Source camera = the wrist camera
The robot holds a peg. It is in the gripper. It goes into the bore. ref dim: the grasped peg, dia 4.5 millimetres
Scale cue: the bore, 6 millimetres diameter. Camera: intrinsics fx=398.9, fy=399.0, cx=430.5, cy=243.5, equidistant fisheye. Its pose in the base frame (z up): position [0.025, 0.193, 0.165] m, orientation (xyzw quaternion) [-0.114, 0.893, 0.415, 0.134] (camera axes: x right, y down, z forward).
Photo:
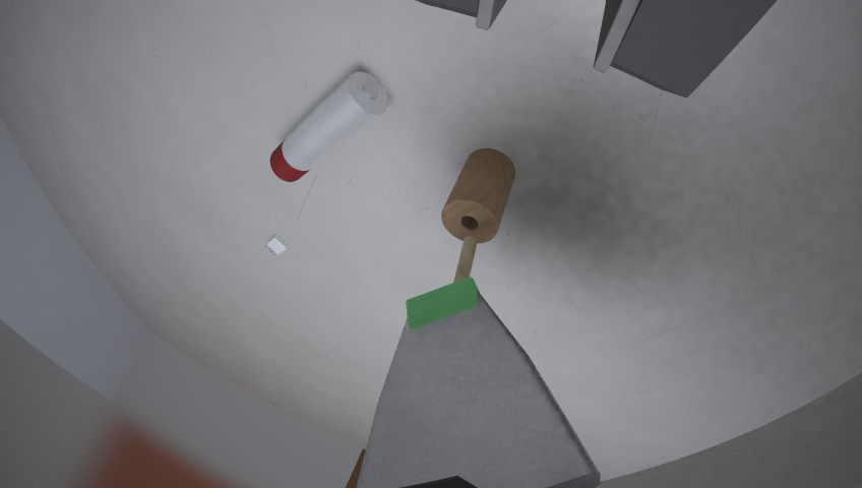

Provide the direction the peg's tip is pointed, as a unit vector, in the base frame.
[0.11, -0.23, -0.97]
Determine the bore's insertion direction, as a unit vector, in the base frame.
[0.00, 0.00, -1.00]
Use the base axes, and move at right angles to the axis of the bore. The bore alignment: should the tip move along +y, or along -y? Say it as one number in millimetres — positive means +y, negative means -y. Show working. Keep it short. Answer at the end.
Move right ≈ -2.5 mm, along [-1.00, 0.08, 0.00]
Move to the far side ≈ -0.4 mm, along [0.08, 1.00, 0.00]
y: -2.5 × 0.08 + -0.4 × 1.0 = -0.6 mm
Final answer: -0.6
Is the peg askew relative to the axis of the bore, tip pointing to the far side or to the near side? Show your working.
If it were straight, the peg would be seen about 49° from end-on
It's seen about 62° from end-on
Its rear end leans 62 - 49 = 13° to the far side, so its tip points to the near side
Final answer: Near side
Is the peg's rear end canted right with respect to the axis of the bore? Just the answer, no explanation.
Yes
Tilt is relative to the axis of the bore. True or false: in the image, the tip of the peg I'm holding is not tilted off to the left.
False
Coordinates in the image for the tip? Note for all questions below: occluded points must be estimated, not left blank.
(470, 239)
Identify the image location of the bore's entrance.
(469, 223)
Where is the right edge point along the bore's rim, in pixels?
(477, 226)
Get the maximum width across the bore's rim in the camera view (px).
18 px
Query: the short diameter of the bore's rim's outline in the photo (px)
12 px
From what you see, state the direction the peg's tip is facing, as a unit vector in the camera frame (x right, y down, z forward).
[0.24, -0.87, 0.44]
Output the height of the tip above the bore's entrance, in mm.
6.1 mm
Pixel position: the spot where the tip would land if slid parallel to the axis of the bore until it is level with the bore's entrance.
(475, 227)
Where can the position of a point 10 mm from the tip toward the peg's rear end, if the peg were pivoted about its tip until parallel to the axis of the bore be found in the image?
(462, 262)
